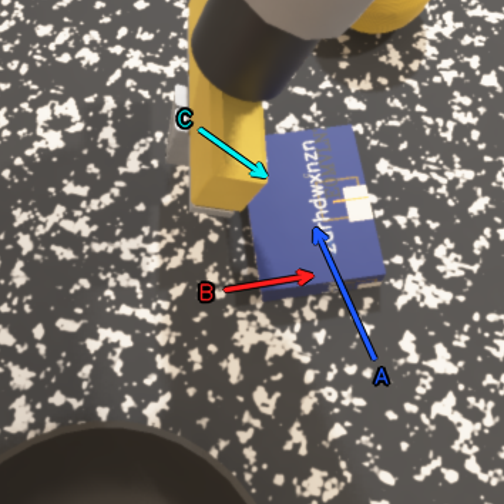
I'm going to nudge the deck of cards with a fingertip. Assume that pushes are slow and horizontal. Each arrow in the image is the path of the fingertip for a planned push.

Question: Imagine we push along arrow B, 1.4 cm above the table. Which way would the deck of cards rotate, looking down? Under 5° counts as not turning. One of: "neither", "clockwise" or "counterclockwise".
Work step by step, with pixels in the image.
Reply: The push goes from [225, 289] to [311, 275].
In the image, it goes mostly right.
The center of mass is at [308, 210].
The push's line passes below the center of mass.
Pushing right, below the center of mass, turns it counterclockwise.
Answer: counterclockwise
